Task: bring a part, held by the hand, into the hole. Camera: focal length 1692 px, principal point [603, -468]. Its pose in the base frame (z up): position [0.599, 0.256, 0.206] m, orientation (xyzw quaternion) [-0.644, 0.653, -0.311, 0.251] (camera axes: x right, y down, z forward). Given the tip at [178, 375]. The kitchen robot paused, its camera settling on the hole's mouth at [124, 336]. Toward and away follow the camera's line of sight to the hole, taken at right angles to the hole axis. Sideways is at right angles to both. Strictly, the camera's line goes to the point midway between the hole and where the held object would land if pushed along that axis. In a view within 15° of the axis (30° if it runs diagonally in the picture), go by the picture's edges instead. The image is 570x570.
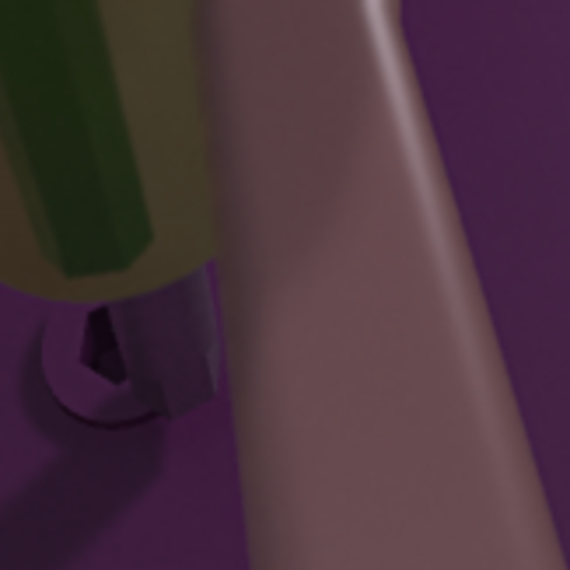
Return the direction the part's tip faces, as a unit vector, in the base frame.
[0.00, 0.00, -1.00]

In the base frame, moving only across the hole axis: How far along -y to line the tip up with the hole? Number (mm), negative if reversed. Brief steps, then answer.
Move right ≈ -3.7 mm, along [0.39, -0.92, 0.00]
Move farther from the camera ≈ 6.4 mm, along [0.92, 0.39, 0.00]
y: -3.7 × -0.92 + 6.4 × 0.39 = 5.9 mm
Answer: -5.9

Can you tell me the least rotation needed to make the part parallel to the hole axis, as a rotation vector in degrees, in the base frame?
[0, 0, 0]

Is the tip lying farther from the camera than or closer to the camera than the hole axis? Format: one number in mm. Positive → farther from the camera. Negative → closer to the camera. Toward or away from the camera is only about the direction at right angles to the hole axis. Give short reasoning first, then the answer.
Tip at [178, 375], hole at [124, 336]
Gap along the axis ≈ 2.3 mm
Pushed straight in, it lands at [181, 385]
Its miss has a component of 67.7 px closer to the camera
Scale that way ≈ 10.56 px/mm
Offset = 67.7 / 10.56 = 6.4 mm
Answer: -6.4

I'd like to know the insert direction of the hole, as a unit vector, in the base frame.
[0.00, 0.00, -1.00]

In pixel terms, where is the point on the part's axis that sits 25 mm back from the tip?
[149, 256]

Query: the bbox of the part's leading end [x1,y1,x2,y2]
[142, 337, 214, 414]

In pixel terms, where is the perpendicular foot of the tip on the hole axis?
[121, 326]
